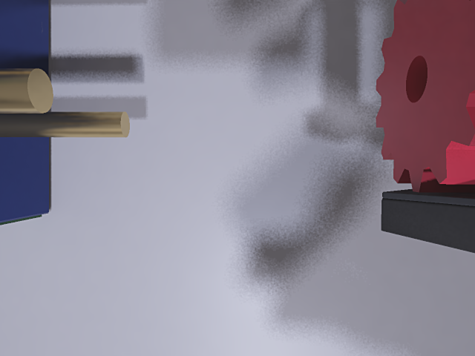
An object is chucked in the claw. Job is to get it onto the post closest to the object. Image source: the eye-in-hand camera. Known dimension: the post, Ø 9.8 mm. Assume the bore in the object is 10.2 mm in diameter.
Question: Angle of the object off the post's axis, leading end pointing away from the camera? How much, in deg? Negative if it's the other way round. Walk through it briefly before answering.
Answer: Leading end at (416, 79)
10 mm back along its center line: (461, 79)
If it were straight, that would be at (461, 79)
The difference has a component of 0.0 px away from the camera
At about 2.65 px/mm, that's 0.0 / 2.65 = 0.0 mm
Its back end leans asin(0.0 / 10) = 0° that way
Final answer: 0
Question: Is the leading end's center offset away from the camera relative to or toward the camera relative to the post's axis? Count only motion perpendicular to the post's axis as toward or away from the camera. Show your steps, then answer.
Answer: Leading end at (416, 79), post at (41, 91)
Gap along the axis ≈ 84.6 mm
Pushed straight on, it lands at (44, 81)
Its miss has a component of 4.5 px away from the camera
Scale that way ≈ 2.5 px/mm
Offset = 4.5 / 2.5 = 1.8 mm
Final answer: away
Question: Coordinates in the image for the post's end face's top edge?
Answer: (37, 68)
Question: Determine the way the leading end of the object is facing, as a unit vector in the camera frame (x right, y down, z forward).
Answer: [-1.00, -0.01, 0.03]
